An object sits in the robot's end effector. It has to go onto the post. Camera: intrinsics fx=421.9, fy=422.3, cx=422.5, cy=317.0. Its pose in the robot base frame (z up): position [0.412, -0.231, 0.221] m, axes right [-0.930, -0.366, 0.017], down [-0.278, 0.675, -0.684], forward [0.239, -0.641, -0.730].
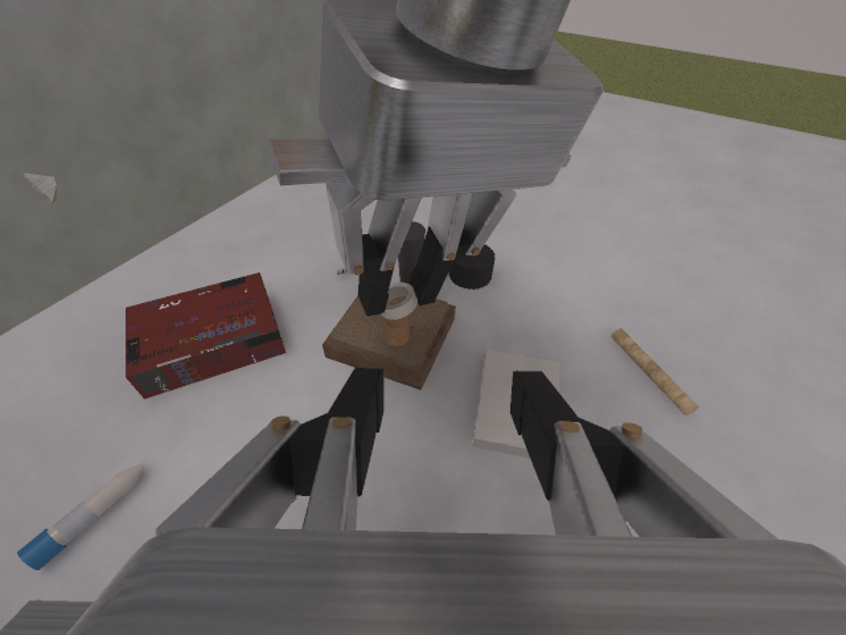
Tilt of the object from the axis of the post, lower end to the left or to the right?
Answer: Right

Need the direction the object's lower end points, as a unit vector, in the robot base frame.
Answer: [-0.29, -0.04, -0.96]

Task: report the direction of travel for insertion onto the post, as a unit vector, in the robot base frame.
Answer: [0.00, 0.00, -1.00]

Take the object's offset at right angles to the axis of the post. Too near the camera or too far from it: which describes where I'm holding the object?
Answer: Too near the camera.

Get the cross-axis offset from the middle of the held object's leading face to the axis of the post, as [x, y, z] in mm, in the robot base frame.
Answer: [2.8, -2.7, 0.0]

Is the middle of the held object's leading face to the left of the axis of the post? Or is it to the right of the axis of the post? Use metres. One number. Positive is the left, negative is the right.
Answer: -0.0014

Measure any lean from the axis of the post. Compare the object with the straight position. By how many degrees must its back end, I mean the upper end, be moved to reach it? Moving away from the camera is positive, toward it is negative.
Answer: -5°

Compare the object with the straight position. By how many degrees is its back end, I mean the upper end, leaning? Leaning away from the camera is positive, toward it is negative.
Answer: +5°
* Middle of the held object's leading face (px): [398, 306]
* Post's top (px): [396, 319]
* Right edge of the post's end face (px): [409, 318]
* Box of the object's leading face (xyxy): [380, 292, 417, 319]
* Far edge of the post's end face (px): [396, 310]
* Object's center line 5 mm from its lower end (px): [396, 299]
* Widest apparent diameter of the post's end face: 24 px
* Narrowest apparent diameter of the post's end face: 18 px
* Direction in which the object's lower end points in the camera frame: [0.27, 0.71, 0.66]
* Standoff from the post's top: 0.0147 m
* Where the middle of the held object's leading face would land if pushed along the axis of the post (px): [399, 323]
